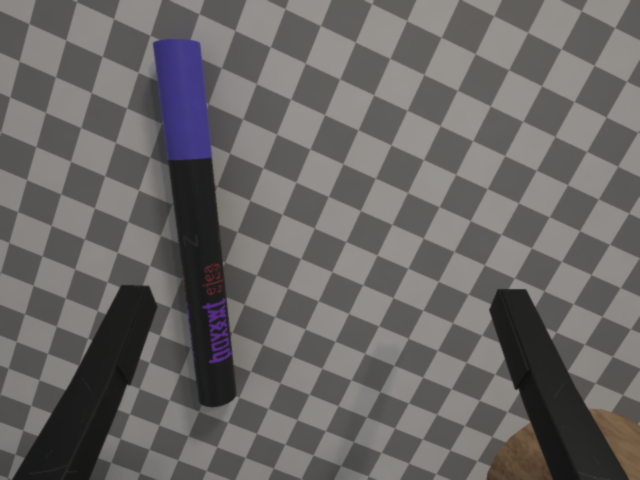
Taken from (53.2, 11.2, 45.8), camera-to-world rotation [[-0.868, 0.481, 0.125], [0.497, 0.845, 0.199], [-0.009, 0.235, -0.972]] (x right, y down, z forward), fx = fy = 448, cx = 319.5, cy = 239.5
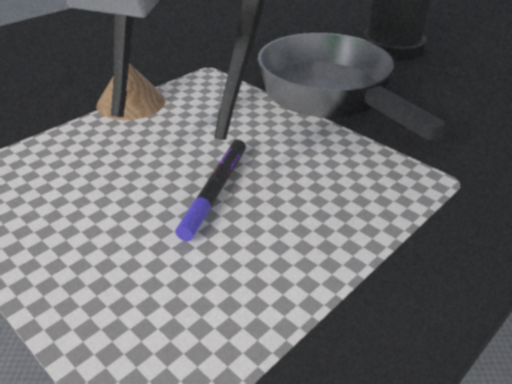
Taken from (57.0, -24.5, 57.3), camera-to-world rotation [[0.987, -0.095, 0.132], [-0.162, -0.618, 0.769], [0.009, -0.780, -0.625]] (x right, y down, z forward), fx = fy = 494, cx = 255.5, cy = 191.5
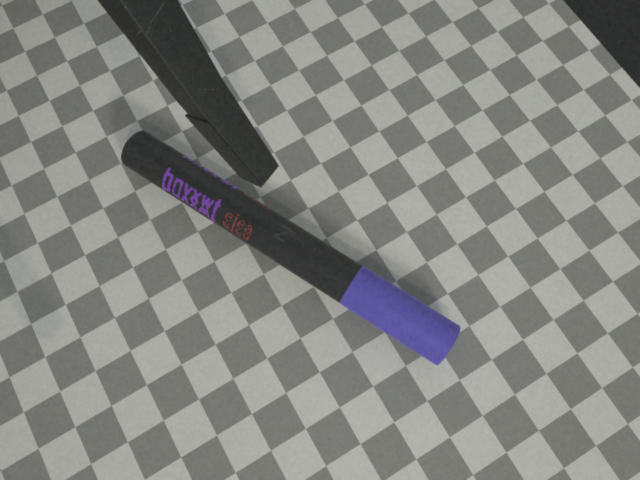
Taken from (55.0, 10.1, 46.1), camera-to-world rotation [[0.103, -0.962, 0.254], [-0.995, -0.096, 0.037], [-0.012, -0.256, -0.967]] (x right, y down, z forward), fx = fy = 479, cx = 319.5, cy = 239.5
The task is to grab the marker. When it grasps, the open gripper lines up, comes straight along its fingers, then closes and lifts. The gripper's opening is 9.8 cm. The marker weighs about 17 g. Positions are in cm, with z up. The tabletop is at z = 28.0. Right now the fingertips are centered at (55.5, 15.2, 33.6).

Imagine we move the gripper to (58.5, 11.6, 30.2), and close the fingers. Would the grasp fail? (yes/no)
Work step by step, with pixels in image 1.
Open fingertips: (63, 217) and (339, 220)
Their height above the table: 2.2 cm
Way in: clear.
Between the pads: nothing. They close 0.4 cm short of it.
Answer: yes

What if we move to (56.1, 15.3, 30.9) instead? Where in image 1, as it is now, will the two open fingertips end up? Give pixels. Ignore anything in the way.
(170, 279) and (450, 281)

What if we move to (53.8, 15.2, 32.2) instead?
(214, 255) and (527, 258)

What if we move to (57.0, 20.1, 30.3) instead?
(227, 387) and (481, 389)

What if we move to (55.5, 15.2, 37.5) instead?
(82, 364) and (563, 369)
